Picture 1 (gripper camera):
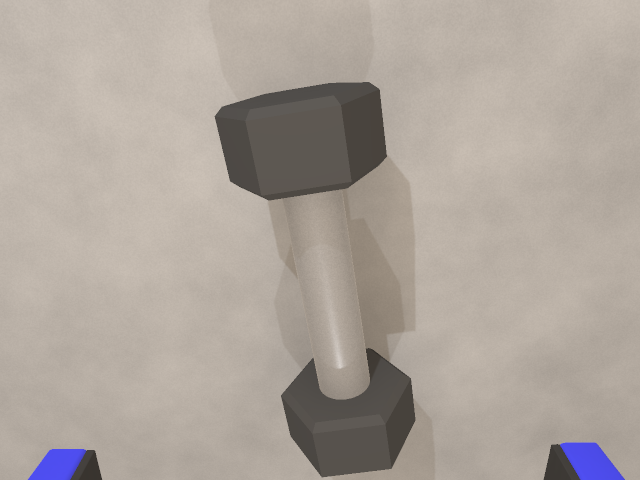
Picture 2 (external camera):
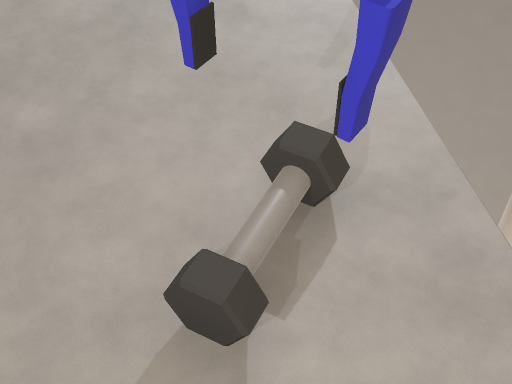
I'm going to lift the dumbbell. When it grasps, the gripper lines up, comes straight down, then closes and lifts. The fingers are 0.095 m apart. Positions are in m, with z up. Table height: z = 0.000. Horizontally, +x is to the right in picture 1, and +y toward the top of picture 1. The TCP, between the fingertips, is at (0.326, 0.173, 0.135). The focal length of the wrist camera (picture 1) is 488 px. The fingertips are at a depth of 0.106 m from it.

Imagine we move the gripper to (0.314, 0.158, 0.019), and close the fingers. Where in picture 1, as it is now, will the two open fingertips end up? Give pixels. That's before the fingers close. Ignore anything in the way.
(186, 289) and (398, 286)

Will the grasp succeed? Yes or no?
Yes
